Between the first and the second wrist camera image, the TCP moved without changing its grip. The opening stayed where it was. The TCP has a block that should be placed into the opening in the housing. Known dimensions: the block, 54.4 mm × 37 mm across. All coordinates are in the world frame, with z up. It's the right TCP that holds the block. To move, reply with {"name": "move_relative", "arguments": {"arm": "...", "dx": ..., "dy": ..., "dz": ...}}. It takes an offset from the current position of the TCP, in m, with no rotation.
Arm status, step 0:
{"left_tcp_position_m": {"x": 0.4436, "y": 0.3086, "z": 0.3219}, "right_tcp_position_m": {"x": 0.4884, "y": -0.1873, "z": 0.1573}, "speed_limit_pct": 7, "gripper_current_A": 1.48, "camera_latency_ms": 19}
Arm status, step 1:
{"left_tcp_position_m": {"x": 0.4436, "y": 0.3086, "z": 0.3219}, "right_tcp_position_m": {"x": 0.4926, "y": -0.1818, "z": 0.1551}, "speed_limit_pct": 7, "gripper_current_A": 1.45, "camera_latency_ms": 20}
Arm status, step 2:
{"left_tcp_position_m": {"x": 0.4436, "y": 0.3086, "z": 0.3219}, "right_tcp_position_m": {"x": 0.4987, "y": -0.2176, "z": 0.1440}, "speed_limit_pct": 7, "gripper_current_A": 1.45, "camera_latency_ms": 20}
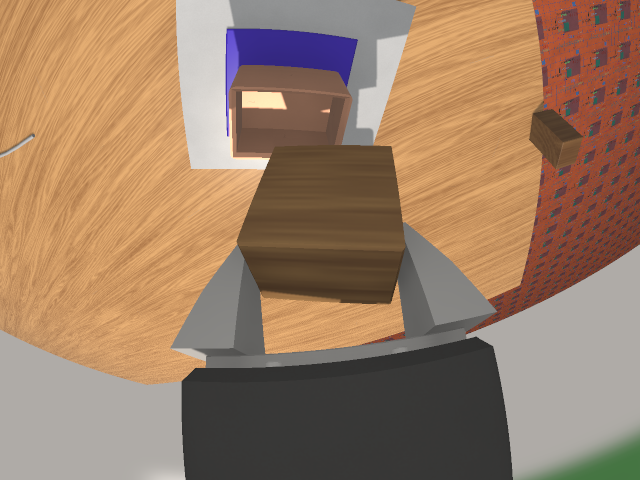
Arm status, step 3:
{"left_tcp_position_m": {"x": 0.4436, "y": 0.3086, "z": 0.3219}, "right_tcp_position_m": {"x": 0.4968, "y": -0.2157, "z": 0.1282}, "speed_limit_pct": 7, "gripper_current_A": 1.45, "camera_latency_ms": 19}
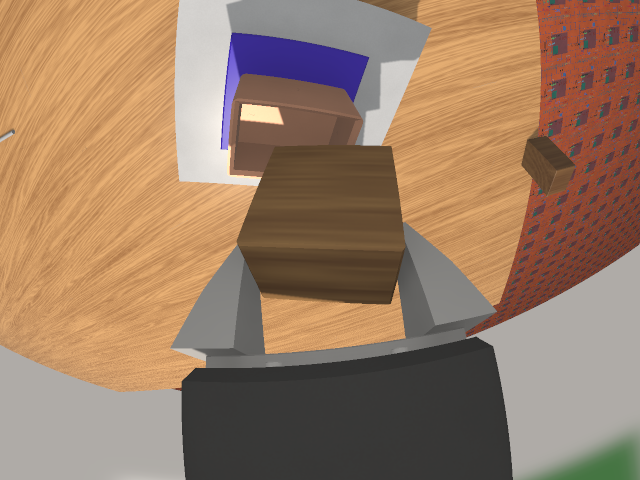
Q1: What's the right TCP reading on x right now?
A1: 0.4968 m
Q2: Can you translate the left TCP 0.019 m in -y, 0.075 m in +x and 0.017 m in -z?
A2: {"name": "move_relative", "arguments": {"arm": "left", "dx": 0.0750, "dy": -0.0190, "dz": -0.0170}}
